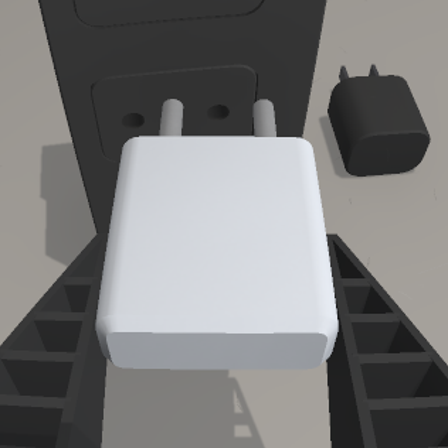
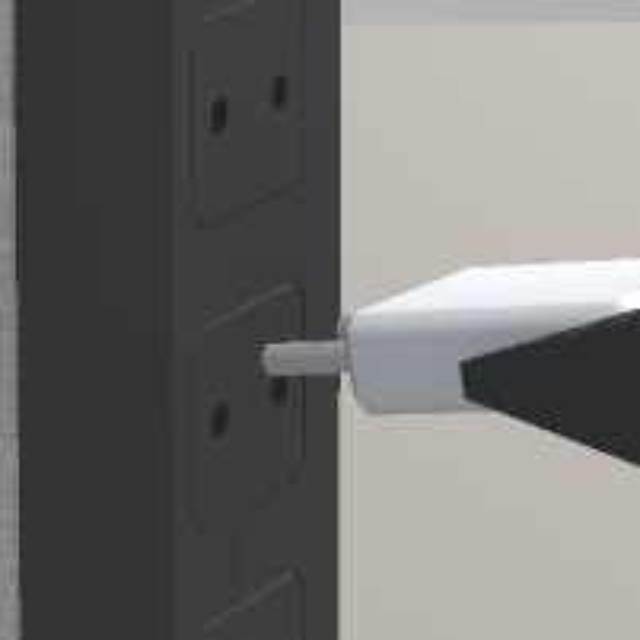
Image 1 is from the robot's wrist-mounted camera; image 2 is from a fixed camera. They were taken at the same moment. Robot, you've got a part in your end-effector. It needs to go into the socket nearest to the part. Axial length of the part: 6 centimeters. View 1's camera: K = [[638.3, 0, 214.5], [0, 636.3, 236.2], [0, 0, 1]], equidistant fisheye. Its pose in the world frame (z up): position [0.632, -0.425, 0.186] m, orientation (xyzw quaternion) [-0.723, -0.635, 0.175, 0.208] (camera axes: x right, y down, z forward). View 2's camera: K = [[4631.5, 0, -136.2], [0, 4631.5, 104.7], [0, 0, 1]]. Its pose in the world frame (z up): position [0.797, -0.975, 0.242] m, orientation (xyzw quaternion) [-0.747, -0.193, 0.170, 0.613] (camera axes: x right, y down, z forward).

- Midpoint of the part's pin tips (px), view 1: [218, 105]
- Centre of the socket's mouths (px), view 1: [175, 116]
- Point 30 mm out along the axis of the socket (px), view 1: [190, 229]
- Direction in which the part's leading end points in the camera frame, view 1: [0.01, -0.75, 0.66]
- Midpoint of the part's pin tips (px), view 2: [306, 344]
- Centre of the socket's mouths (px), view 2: [250, 405]
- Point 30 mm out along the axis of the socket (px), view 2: [455, 430]
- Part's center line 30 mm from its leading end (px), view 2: [494, 337]
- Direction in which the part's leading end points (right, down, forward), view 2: [-0.78, 0.07, 0.63]
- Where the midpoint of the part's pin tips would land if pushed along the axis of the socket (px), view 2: [277, 341]
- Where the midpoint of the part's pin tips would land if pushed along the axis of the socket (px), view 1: [215, 91]

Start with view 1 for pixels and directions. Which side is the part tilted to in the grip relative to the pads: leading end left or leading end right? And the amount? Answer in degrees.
0°

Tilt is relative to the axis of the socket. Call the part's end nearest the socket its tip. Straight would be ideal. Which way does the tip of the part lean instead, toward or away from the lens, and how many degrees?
Away from the lens, 11°

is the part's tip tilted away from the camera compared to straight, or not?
yes

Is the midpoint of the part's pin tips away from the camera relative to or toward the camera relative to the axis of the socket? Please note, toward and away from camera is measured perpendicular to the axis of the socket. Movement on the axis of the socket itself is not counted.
Toward

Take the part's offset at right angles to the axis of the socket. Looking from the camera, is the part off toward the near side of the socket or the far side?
Near side

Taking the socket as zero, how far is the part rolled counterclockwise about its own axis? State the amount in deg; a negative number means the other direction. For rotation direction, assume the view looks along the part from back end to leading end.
0

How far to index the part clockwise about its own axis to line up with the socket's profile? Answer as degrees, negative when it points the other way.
0

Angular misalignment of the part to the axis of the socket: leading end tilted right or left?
Right

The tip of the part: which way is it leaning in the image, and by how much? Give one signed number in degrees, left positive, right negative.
-7°

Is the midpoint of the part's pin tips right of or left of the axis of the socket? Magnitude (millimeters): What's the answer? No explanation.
Right, 9.4 mm

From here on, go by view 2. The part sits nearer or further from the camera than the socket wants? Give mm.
Further, 6.6 mm.

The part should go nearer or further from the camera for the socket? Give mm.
Nearer, 6.6 mm.
